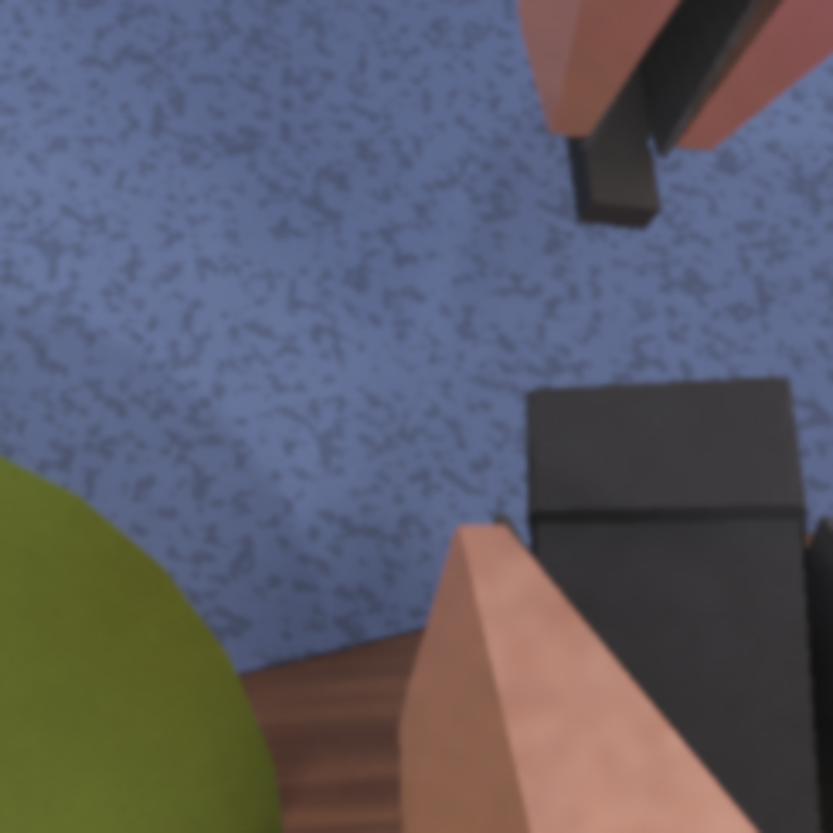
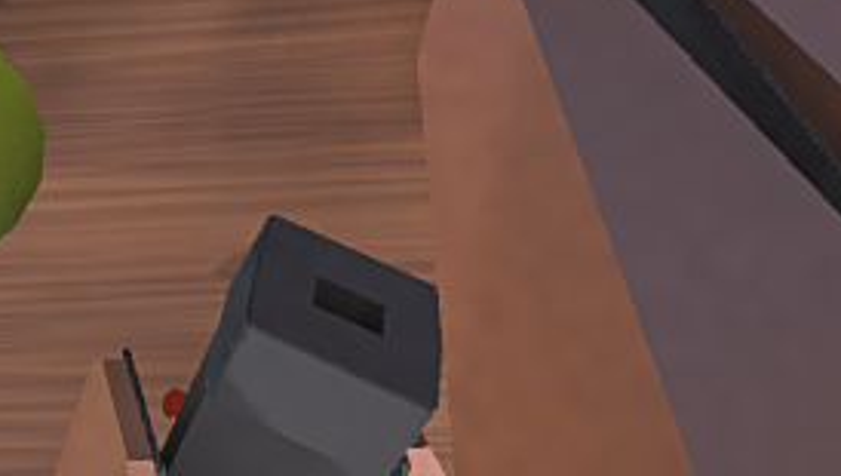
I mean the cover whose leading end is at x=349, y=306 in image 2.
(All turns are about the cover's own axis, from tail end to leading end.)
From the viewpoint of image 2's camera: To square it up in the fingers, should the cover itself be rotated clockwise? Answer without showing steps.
No

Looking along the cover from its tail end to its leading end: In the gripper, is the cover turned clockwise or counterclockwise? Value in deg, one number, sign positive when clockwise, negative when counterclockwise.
-24

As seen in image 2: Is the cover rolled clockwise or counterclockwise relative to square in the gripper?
Clockwise
